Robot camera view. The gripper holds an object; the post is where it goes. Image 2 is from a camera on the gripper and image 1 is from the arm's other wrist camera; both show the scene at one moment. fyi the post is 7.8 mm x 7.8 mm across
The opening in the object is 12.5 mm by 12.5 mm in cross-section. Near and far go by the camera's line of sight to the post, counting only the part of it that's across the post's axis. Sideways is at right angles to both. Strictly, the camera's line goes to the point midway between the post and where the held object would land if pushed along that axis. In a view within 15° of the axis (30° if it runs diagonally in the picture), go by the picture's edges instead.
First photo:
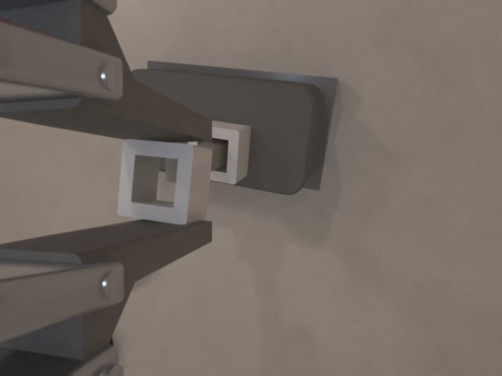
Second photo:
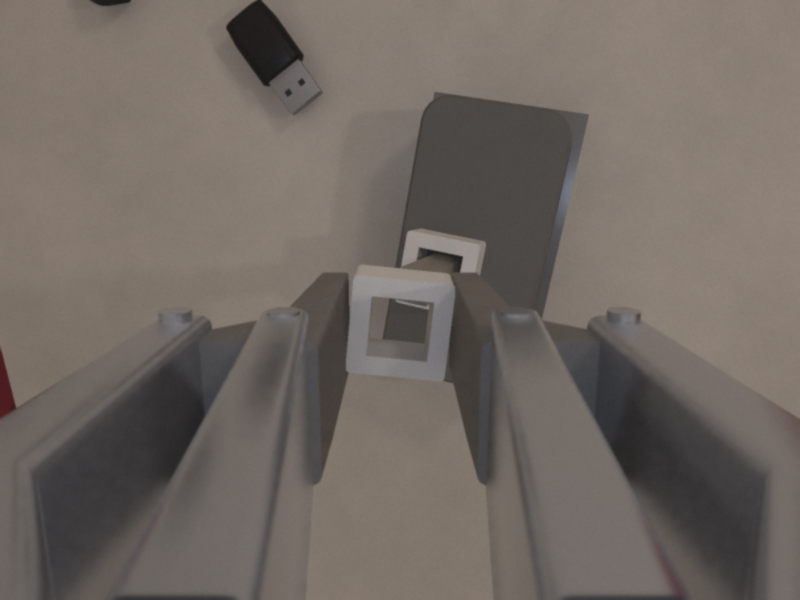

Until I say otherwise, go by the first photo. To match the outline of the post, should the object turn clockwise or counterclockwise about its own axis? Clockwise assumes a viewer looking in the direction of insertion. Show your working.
Across its leading end, its midline runs from [174, 215] to [180, 145]
Matched to the post, that would run from [171, 215] to [182, 146]
So it's rolled about 4° counterclockwise
Final answer: clockwise
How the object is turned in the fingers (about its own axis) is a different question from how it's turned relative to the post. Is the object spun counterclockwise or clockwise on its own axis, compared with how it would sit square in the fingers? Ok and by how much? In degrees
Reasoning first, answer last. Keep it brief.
Across its leading end, its midline runs from [174, 215] to [180, 145]
Square in the fingers, that would run from [177, 216] to [177, 145]
So it's rolled about 6° clockwise
Final answer: clockwise, 6°
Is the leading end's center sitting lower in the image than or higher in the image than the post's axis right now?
lower
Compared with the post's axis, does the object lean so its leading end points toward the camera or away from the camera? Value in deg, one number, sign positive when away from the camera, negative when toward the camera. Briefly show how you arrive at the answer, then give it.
Leading end at [177, 181]
10 mm back along its center line: [159, 181]
If it were straight, that would be at [158, 191]
The difference has a component of 5.0 px toward the camera
At about 3.06 px/mm, that's 5.0 / 3.06 = 1.6 mm
Its tail end leans asin(1.6 / 10) = 9° that way, so its leading end points away from the camera
Final answer: 9
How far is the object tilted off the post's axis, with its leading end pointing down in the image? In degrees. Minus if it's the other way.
13
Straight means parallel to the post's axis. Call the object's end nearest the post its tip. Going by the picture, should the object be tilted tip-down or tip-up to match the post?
tip-up
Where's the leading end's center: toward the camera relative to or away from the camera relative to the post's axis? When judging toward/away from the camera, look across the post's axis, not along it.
toward
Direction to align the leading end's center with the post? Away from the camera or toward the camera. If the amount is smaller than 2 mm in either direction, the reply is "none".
away
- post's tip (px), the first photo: [176, 171]
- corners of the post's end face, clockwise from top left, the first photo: [165, 157], [187, 161], [187, 185], [165, 180]
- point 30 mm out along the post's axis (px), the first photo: [113, 201]
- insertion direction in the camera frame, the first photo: [0.34, -0.28, 0.90]
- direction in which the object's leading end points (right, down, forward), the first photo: [0.29, -0.02, 0.96]
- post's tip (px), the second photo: [412, 287]
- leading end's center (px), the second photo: [399, 313]
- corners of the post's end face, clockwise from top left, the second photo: [399, 267], [432, 274], [425, 306], [394, 299]
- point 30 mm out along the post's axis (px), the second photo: [373, 308]
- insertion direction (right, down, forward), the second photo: [0.27, -0.16, 0.95]
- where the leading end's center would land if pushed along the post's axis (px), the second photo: [409, 307]
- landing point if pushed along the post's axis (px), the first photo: [190, 173]
